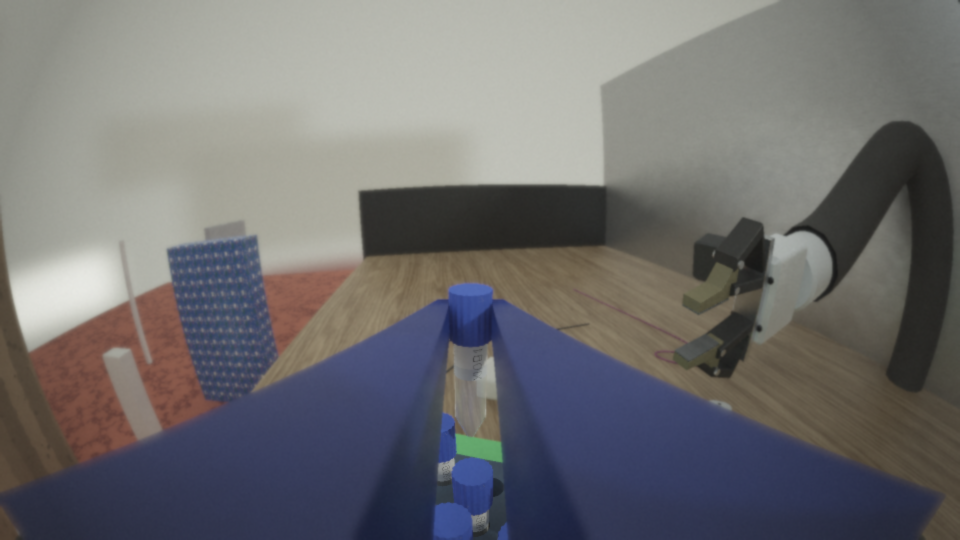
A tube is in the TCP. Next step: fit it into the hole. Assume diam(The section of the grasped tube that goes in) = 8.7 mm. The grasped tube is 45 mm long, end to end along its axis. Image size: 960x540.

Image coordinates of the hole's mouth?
(490, 487)
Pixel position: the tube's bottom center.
(470, 435)
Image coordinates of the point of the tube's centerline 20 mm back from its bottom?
(470, 379)
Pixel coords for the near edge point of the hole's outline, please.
(490, 497)
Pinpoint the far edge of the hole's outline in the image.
(489, 477)
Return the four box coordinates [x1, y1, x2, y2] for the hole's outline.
[476, 477, 504, 497]
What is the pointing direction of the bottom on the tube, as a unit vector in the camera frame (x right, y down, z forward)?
[0.00, 0.97, 0.25]
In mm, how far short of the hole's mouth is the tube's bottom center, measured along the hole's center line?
25 mm
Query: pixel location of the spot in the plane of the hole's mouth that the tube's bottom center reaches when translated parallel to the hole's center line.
(472, 488)
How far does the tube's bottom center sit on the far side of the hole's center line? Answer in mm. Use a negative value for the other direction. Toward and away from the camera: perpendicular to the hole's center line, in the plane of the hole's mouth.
0
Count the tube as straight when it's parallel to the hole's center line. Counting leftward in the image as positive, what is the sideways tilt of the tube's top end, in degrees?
-2°
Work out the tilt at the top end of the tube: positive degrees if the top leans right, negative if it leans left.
+2°
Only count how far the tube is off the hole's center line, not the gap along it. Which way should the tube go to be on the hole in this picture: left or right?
right
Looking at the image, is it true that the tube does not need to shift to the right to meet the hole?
No
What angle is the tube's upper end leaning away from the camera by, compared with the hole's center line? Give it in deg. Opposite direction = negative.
0
